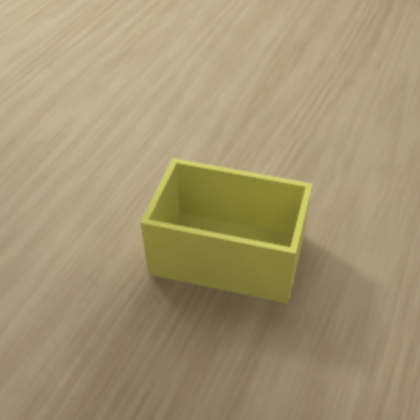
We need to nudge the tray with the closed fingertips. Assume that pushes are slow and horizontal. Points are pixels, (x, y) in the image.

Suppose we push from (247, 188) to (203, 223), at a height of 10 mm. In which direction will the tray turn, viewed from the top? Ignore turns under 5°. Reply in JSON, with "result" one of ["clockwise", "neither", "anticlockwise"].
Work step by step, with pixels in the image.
In the image, it goes mostly left.
The center of mass is at (229, 234). Projected to the push's height, it's at (229, 245).
The push's line passes above the center of mass.
Pushing left, above the center of mass, turns it counterclockwise.
Answer: {"result": "anticlockwise"}
